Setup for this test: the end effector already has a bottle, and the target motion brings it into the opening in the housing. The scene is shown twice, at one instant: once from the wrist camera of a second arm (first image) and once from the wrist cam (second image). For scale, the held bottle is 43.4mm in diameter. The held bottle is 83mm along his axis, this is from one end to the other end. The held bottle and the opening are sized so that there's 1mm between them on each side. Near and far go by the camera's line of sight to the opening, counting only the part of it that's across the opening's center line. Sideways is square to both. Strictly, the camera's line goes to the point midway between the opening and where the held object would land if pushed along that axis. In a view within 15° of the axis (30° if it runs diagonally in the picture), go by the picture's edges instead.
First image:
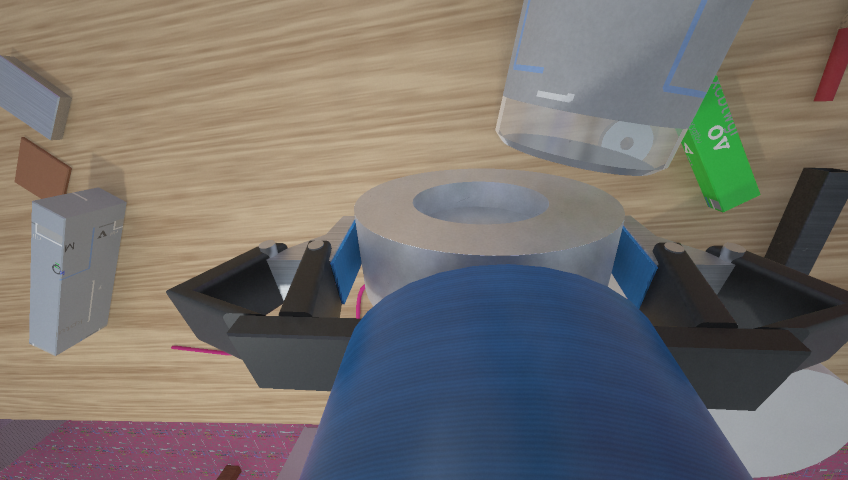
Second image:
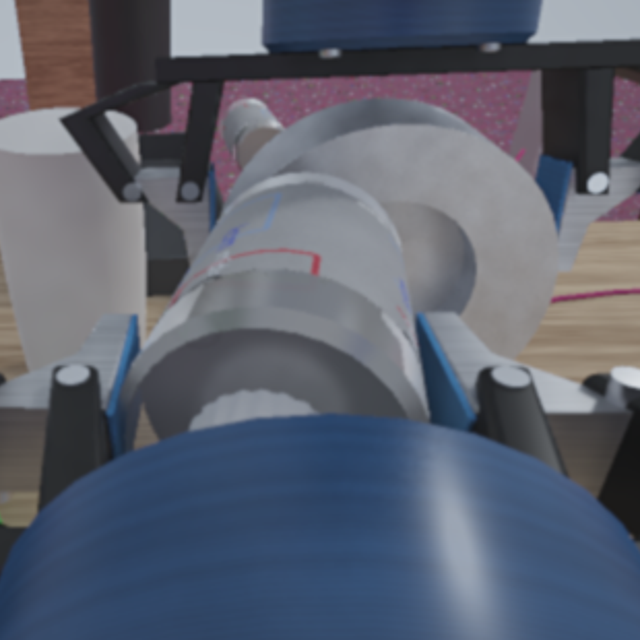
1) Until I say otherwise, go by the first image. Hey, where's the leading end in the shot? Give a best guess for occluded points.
[573, 151]
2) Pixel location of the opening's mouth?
[479, 198]
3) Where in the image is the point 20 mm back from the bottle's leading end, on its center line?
[602, 67]
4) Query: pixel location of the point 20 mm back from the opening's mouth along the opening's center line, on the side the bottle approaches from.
[481, 138]
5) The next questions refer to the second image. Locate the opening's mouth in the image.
[385, 284]
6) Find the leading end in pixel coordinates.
[302, 265]
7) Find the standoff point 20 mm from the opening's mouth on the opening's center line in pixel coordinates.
[402, 323]
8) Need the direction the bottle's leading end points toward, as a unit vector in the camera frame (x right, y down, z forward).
[0.24, -0.47, 0.85]
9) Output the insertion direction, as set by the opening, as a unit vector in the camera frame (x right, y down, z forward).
[0.07, -0.53, 0.84]
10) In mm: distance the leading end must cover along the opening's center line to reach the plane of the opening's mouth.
18.0 mm
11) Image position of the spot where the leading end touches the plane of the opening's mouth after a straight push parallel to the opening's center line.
[295, 235]
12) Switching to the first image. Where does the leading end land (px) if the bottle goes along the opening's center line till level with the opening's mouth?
[563, 213]
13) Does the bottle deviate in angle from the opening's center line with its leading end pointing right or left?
Left
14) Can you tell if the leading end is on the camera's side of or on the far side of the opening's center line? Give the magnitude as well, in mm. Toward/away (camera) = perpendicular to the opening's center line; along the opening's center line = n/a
9.4 mm to the camera's side
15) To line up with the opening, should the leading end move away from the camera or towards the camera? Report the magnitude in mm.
9.4 mm away
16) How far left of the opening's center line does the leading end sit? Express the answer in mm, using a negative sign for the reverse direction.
-26.2
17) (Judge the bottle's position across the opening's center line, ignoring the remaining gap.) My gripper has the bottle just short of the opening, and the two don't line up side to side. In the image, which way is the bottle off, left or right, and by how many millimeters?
Right, 26.2 mm
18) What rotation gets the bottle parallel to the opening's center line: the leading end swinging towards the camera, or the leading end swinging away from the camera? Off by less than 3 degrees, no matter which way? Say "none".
none
